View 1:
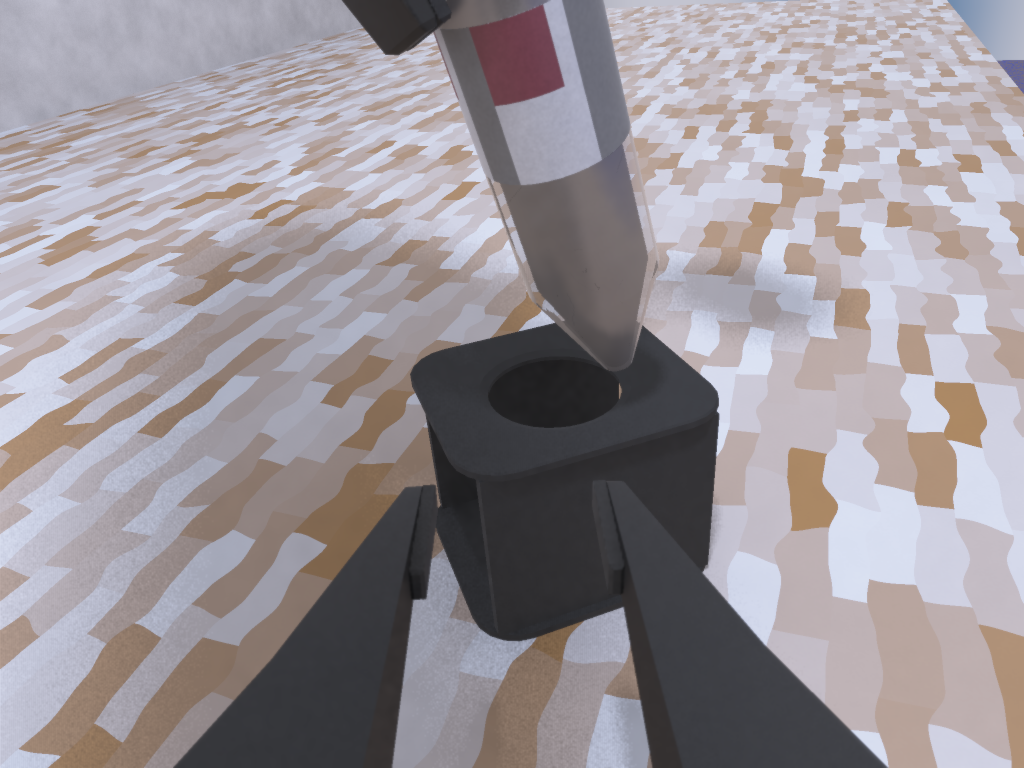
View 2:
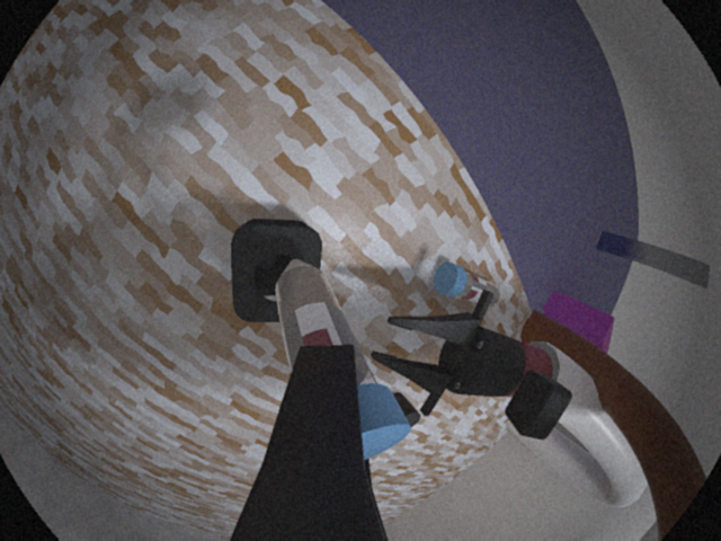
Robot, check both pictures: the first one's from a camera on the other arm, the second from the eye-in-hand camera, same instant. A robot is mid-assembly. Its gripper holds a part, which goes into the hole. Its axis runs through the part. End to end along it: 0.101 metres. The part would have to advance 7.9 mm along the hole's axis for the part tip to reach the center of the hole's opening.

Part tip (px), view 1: (617, 360)
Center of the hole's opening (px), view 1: (554, 385)
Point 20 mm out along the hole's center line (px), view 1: (549, 304)
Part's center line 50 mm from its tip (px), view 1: (554, 144)
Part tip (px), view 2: (295, 264)
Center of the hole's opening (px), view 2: (278, 279)
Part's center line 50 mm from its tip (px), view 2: (314, 328)
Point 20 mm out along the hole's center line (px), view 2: (279, 291)
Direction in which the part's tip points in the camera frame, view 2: [-0.35, -0.52, 0.77]
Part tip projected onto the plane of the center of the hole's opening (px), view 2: (294, 260)
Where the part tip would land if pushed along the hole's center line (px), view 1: (617, 392)
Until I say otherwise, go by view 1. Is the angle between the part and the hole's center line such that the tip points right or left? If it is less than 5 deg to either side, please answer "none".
Right
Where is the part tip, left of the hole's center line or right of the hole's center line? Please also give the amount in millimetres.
Right, 13.8 mm
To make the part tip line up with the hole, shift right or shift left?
Left
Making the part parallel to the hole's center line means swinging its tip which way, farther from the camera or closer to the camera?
Closer
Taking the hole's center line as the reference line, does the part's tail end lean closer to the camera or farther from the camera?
Closer
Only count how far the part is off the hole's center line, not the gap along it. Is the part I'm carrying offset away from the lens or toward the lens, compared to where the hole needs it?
It's offset toward the lens.
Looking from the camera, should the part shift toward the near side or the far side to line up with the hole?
Far side
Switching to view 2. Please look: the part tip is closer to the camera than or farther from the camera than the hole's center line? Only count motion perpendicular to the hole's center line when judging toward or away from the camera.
Closer
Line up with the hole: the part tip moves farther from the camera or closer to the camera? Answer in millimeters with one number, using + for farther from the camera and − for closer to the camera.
9.1
